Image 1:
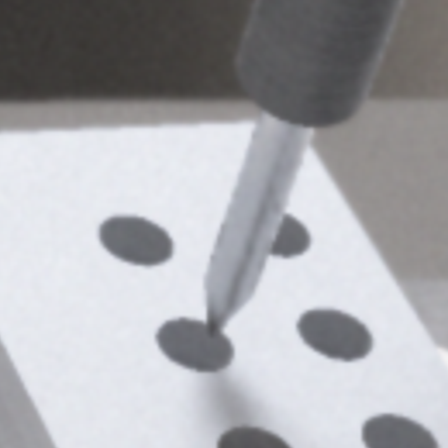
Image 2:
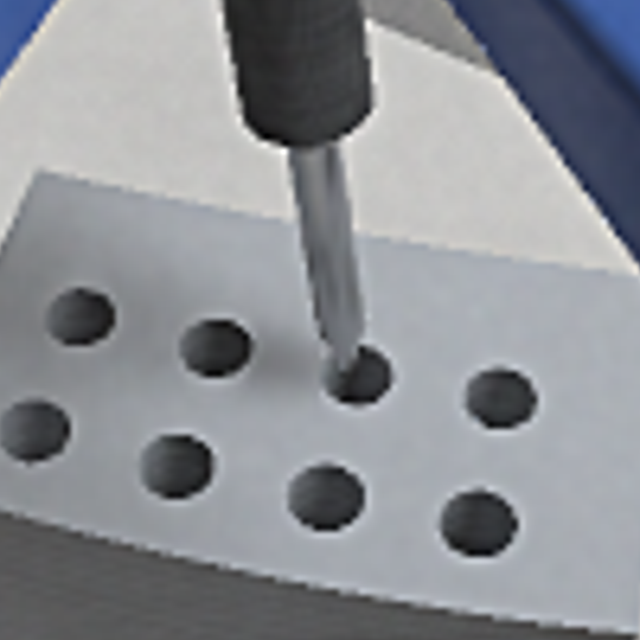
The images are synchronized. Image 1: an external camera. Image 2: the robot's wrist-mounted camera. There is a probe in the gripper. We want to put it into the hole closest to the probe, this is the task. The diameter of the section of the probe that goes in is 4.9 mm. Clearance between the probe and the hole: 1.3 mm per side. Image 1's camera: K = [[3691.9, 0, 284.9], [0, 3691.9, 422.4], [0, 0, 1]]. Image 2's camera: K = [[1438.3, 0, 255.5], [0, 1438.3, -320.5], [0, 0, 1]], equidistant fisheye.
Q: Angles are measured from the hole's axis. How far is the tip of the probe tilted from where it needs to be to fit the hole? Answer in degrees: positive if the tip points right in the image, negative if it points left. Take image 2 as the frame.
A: +9°
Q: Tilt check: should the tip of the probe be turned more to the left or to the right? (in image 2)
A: left
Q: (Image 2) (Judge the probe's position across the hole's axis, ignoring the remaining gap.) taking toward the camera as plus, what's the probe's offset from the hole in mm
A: +1 mm
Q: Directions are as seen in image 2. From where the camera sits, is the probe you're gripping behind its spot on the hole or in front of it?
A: In front
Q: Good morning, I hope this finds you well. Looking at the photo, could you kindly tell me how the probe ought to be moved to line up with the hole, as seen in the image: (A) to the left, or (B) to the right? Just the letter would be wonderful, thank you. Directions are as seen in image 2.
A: B
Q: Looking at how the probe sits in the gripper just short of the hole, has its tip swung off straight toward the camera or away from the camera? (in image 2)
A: Its tip has swung 8° toward the camera.
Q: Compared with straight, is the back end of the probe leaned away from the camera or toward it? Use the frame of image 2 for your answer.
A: Away from the camera
